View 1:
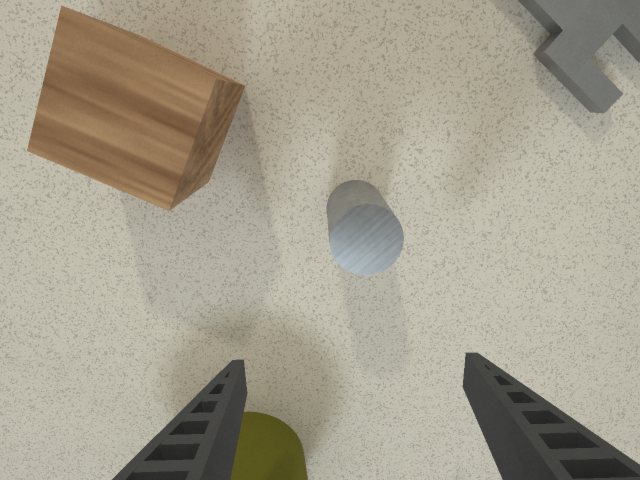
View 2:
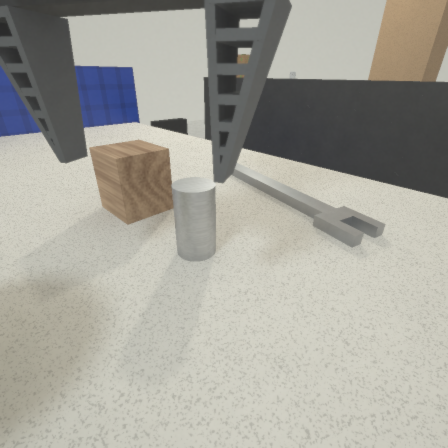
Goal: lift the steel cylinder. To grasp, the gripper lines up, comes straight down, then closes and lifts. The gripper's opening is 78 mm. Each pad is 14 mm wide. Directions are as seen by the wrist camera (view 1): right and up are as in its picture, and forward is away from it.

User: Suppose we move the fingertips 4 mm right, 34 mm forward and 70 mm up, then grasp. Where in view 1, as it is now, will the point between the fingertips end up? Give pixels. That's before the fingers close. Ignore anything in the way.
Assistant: (356, 190)

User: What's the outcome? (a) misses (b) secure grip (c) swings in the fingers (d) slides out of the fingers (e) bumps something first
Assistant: b
